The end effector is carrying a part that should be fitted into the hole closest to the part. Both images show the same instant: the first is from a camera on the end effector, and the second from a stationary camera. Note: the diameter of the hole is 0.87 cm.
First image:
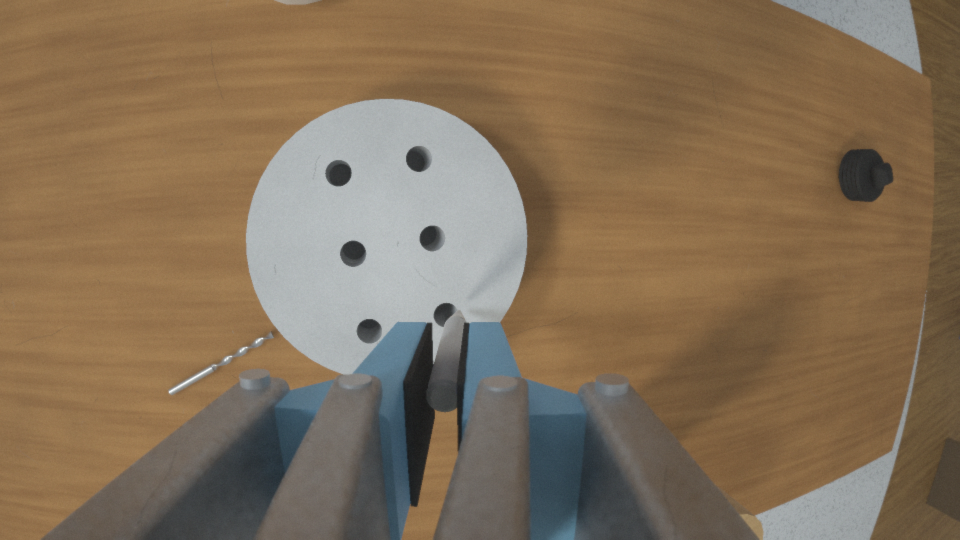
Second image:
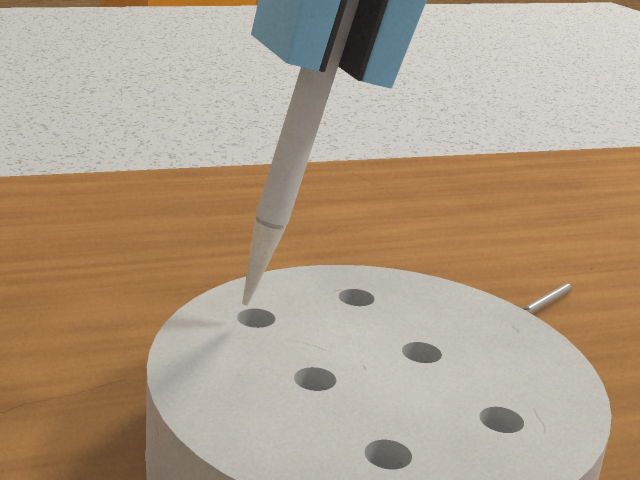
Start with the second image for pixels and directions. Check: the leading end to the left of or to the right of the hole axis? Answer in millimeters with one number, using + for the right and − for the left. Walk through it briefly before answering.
Leading end at x=245, y=304, hole at x=256, y=317
Gap along the axis ≈ 5.2 mm
Pushed straight in, it lands at x=243, y=324
Its miss has a component of 11.8 px to the left
Scale that way ≈ 4.48 px/mm
Offset = 11.8 / 4.48 = 2.6 mm
Answer: -2.6
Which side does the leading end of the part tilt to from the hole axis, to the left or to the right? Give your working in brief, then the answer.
Leading end at x=245, y=304
50 mm back along its center line: x=312, y=88
If it were straight, that would be at x=258, y=82
The difference has a component of 55.3 px to the right
At about 4.98 px/mm, that's 55.3 / 4.98 = 11.1 mm
Its rear end leans asin(11.1 / 50) = 13° that way, so its leading end points to the left
Answer: left
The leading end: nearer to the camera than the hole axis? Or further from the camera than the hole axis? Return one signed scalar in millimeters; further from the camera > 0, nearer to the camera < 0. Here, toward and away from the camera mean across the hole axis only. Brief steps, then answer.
The second image: leading end at x=245, y=304, hole at x=256, y=317
The first image: leading end at x=459, y=311, hole at x=446, y=315
Let g be the gap along the axis, d the offset away from the second image's camera, and s the offset to the right in the second image
s ≈ -2.6 mm
In the second image it looks 2.9 mm out along the axis: 0.87 g + 0.49 d = 2.9
In the first image it looks 4.1 mm across the axis (right is positive): -0.8 d - 0.6 s = 4.1
Solving: g = 5.1 mm, d = -3.2 mm
Answer: -3.2
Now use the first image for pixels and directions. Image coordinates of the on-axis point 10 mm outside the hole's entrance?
x=451, y=322
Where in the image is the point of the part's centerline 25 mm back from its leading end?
x=455, y=332
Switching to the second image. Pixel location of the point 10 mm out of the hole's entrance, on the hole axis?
x=258, y=278
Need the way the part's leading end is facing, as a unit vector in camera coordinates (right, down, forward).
[-0.30, 0.90, 0.31]
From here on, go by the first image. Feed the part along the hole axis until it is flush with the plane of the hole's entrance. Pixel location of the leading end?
x=456, y=308
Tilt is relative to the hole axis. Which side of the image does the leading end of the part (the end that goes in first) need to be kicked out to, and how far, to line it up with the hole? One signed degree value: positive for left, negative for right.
14°
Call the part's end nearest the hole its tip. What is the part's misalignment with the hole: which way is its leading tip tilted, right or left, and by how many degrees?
Right, 14 degrees
